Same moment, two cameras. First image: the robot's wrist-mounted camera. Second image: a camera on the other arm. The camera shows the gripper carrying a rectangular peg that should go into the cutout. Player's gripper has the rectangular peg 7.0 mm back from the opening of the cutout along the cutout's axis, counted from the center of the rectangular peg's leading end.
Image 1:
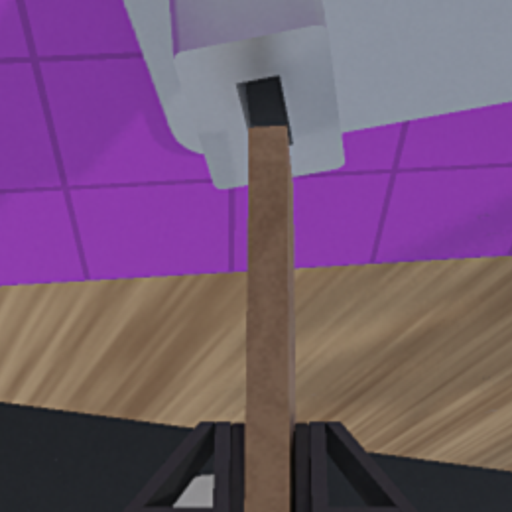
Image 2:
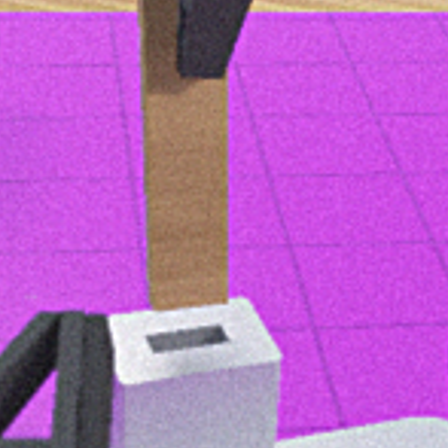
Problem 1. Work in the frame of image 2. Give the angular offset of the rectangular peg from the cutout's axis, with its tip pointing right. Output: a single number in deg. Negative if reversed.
2
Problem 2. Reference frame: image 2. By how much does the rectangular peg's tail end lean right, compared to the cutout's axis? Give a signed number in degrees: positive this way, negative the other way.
-2
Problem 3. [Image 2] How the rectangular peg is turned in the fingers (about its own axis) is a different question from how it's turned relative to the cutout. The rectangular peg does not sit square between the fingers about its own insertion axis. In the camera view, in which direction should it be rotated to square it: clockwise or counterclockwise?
Clockwise
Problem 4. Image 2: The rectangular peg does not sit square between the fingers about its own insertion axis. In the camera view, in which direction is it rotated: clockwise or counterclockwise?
Counterclockwise
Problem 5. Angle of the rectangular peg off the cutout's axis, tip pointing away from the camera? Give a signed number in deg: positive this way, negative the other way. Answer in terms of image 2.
-5
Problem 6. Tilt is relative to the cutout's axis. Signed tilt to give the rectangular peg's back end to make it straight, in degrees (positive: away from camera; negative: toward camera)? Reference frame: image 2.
-5°
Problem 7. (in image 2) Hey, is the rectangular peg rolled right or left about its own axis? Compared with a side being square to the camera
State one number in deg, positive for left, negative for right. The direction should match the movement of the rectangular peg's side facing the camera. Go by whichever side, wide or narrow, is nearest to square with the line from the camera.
-13
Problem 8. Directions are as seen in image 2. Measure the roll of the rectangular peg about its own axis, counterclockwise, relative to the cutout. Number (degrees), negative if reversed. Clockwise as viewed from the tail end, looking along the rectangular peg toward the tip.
-4
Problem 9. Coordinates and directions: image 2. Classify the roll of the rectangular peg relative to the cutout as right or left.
Left
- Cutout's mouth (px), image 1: (265, 115)
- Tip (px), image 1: (272, 158)
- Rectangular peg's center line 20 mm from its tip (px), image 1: (272, 297)
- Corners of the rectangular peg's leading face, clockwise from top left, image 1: (248, 127), (286, 125), (293, 187), (258, 189)
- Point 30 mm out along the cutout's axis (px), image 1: (290, 317)
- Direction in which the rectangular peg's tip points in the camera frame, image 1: [0.00, -0.93, 0.37]
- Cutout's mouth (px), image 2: (187, 338)
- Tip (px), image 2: (188, 301)
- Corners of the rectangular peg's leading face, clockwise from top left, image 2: (147, 299), (221, 290), (229, 303), (153, 313)
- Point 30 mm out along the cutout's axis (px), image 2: (191, 168)
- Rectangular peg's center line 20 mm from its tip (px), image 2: (185, 181)
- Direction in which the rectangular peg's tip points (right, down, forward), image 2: [-0.01, 0.87, 0.49]
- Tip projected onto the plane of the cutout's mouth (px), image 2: (187, 339)
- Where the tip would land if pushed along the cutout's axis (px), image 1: (266, 115)
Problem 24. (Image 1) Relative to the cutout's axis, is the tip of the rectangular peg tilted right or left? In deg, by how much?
6° right
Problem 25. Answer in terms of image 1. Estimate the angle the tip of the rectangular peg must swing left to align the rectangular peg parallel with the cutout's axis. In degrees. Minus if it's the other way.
6
